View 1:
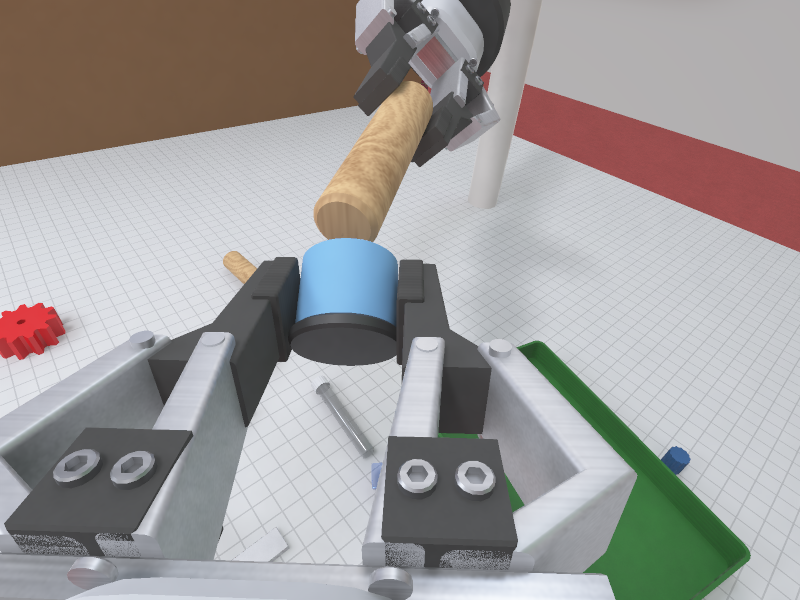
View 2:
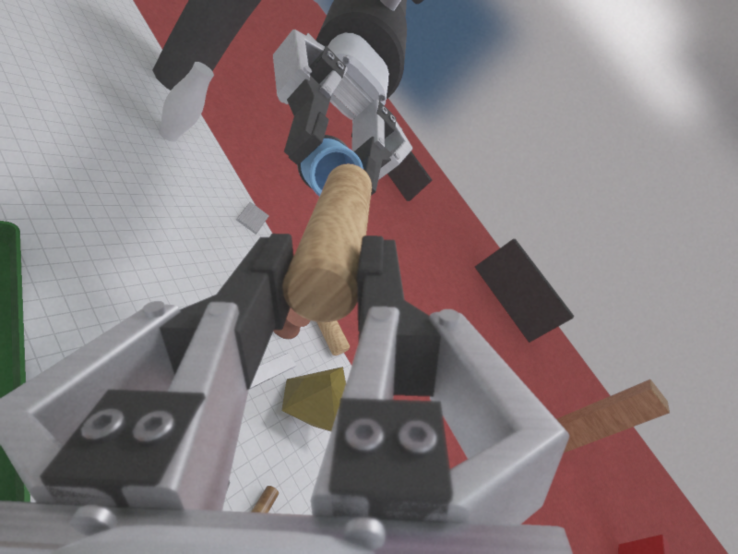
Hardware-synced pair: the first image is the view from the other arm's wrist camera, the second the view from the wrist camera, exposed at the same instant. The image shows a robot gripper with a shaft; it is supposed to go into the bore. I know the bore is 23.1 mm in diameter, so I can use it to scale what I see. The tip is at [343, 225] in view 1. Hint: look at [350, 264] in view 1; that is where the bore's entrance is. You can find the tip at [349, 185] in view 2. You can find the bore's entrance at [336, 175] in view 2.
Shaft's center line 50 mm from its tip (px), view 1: [383, 153]
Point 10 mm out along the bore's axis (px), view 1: [352, 237]
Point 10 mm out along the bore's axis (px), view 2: [342, 179]
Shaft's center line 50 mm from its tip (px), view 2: [338, 226]
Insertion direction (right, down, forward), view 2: [-0.33, -0.44, 0.84]
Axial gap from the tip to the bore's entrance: 14.6 mm
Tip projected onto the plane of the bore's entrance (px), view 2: [341, 178]
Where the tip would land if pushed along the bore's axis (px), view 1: [341, 263]

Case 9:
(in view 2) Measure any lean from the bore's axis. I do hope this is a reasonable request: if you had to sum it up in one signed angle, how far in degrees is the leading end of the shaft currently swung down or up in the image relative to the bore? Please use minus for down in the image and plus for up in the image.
+3°

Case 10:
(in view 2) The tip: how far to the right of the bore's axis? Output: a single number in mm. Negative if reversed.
2.4

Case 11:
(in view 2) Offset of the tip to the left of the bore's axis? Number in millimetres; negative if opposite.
-2.4

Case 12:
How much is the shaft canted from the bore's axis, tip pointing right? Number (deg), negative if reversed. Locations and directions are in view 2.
22

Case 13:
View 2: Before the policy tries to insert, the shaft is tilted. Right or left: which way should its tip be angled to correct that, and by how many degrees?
Left, 22 degrees
